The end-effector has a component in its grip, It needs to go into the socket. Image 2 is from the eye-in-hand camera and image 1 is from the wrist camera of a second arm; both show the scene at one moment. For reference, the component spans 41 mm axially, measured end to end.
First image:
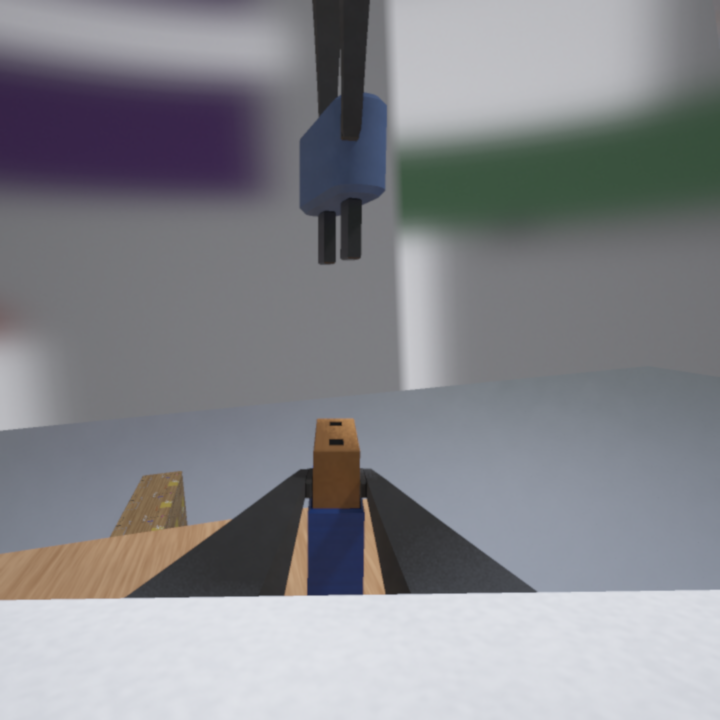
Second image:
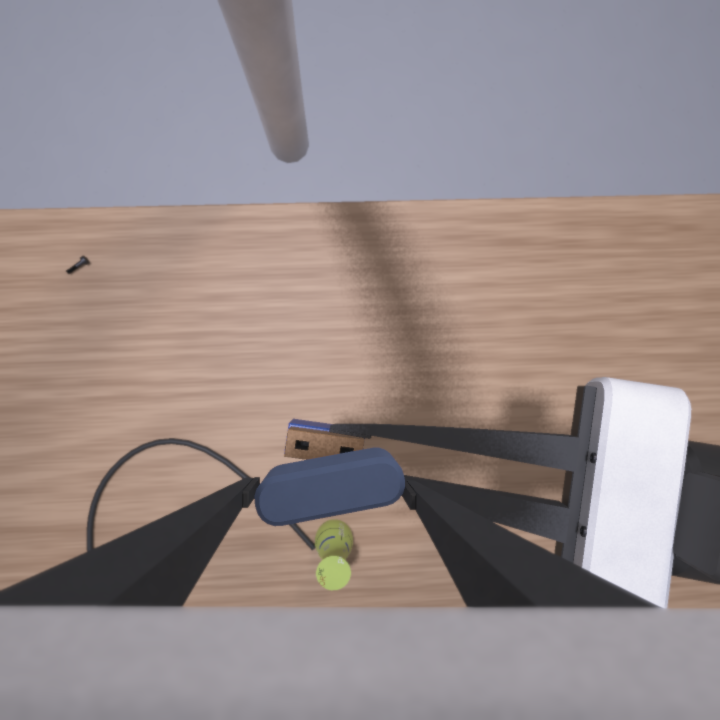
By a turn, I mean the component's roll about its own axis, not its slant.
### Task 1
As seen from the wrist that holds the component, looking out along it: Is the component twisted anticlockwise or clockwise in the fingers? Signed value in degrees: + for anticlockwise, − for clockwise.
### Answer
11

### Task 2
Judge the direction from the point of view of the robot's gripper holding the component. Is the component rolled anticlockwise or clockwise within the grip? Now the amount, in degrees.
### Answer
11° anticlockwise

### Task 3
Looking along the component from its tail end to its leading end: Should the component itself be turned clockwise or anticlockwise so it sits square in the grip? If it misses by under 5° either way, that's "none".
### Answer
clockwise
